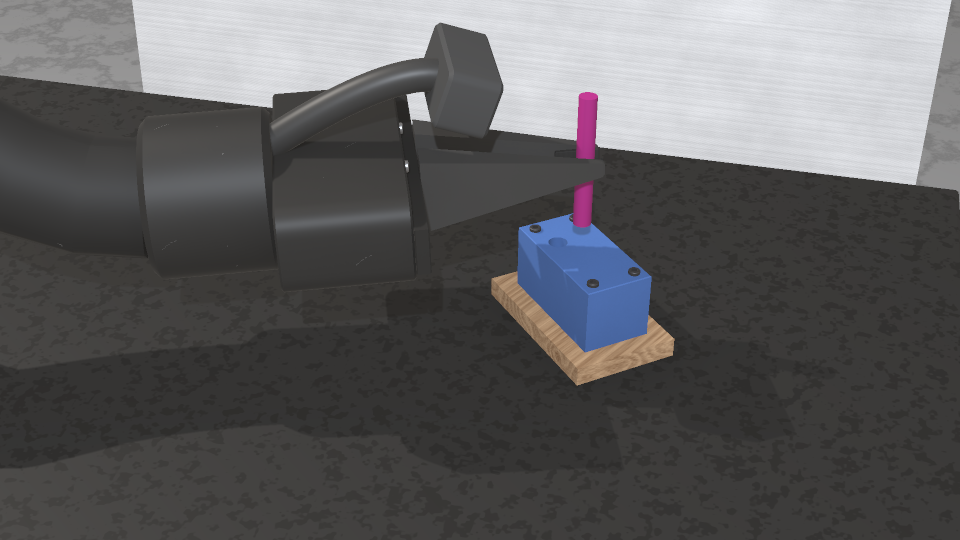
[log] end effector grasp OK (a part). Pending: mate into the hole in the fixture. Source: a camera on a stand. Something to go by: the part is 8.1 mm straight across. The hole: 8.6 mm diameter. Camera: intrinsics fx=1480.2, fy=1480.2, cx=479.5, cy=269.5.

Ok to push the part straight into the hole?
No. Move the part 10.2 mm left and 2.3 mm farther from the camera. Then slide it straight in.
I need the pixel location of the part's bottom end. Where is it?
(582, 222)
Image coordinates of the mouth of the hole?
(557, 242)
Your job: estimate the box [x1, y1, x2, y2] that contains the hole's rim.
[548, 237, 567, 247]
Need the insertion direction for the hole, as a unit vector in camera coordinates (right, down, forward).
[-0.01, 0.84, 0.54]
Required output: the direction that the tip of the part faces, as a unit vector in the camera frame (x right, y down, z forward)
[-0.01, 0.86, 0.52]
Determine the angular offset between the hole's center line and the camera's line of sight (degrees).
58°
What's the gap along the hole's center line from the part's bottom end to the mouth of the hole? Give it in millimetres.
12.1 mm
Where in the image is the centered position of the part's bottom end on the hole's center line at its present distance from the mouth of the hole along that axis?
(559, 219)
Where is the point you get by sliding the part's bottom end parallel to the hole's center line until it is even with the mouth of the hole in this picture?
(580, 246)
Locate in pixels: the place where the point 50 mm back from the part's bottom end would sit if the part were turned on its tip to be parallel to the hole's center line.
(587, 121)
